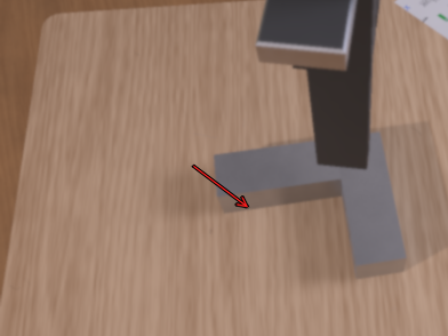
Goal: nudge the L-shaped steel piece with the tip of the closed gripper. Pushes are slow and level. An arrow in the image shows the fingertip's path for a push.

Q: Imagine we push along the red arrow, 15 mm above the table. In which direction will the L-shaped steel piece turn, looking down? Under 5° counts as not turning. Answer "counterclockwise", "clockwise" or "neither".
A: counterclockwise
